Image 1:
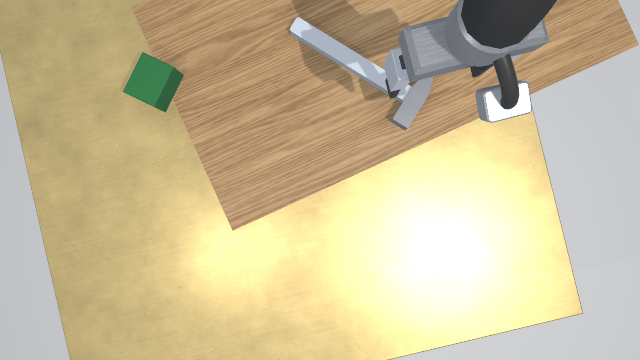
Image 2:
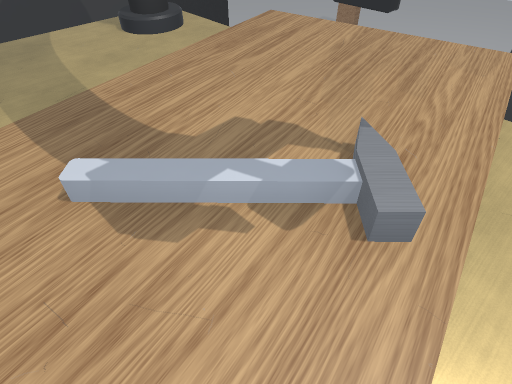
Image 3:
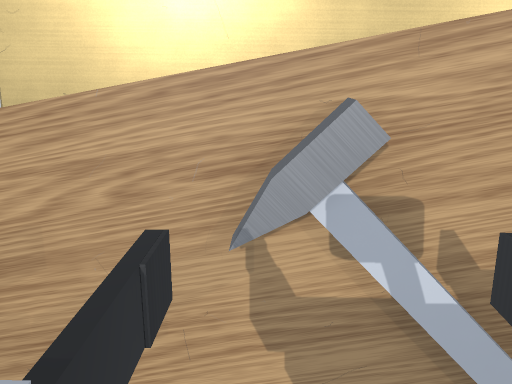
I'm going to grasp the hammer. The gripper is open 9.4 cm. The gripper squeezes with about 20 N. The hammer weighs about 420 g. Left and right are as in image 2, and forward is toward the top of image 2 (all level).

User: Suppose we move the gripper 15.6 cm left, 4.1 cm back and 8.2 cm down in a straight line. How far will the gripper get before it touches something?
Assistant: All the way
